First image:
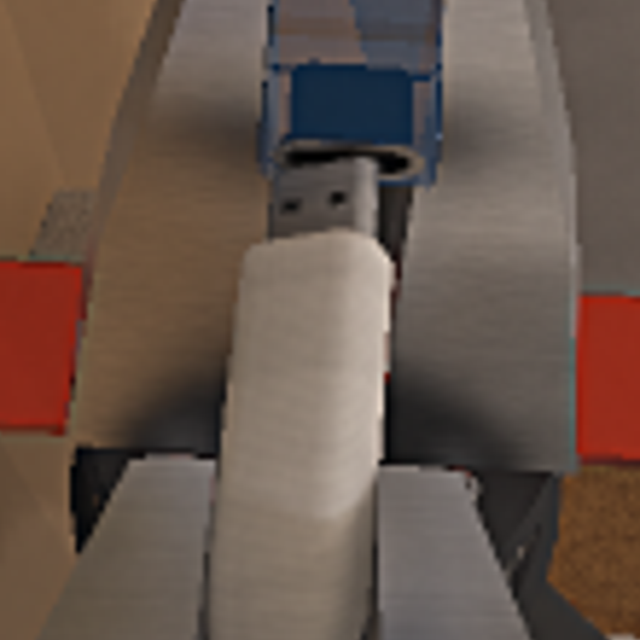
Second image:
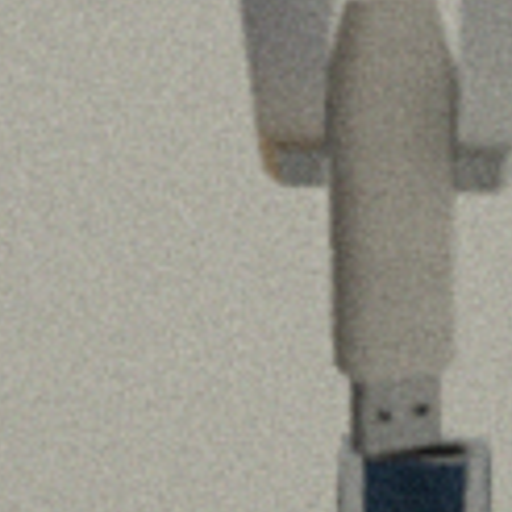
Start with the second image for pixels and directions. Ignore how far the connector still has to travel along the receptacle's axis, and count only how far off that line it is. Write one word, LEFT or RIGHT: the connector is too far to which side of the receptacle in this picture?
LEFT
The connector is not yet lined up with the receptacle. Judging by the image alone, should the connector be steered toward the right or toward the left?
Toward the right
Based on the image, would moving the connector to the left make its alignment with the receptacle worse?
Yes
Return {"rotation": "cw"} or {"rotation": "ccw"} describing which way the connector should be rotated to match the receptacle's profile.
{"rotation": "cw"}
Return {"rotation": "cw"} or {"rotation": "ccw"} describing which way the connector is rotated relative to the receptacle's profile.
{"rotation": "ccw"}
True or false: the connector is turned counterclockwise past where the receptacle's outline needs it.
True
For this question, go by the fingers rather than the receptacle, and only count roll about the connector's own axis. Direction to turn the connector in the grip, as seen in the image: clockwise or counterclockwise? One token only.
clockwise
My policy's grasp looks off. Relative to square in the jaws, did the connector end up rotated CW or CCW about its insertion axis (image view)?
CCW
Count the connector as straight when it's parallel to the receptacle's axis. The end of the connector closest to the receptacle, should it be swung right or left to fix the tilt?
It should be swung left.
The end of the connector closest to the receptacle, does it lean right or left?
It leans right.
